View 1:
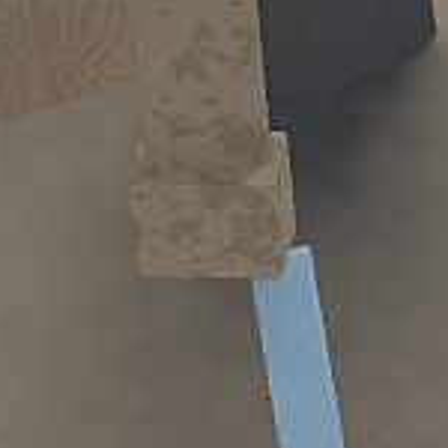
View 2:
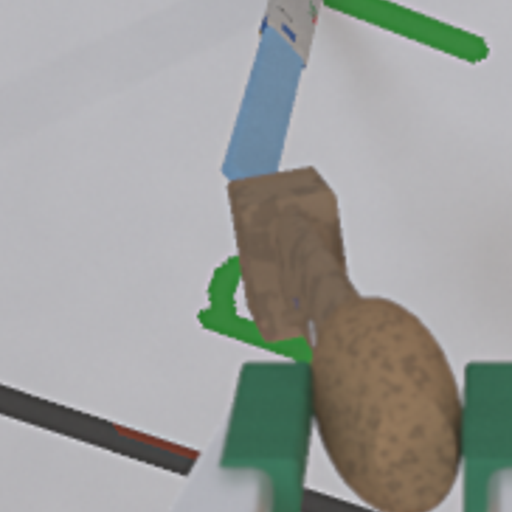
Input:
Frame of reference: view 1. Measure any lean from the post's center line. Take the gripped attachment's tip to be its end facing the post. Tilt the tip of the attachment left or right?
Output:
Right

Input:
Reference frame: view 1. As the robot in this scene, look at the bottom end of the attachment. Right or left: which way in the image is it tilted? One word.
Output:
left

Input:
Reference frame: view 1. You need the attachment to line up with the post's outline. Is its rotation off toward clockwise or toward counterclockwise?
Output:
It's off toward clockwise.

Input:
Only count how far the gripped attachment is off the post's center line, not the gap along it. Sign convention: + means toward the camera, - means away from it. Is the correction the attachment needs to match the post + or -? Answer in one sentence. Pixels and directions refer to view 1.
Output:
The correction is -.

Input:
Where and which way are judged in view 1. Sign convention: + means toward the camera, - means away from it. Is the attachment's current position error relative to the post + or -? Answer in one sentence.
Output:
The error is +.

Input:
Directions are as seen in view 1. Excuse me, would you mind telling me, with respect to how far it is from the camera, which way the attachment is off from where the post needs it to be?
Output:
Too near the camera

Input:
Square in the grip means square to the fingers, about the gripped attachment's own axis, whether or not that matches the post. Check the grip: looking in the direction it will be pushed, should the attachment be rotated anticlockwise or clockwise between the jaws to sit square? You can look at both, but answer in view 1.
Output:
It should be rotated clockwise between the jaws.

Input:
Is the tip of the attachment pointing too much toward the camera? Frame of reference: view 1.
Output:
No

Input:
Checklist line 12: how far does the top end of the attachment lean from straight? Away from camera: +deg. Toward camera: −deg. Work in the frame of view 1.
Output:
-17°

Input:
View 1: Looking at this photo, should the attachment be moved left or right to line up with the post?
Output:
It should be moved right.

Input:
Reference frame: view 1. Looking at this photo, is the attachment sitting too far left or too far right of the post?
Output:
It's sitting too far left.
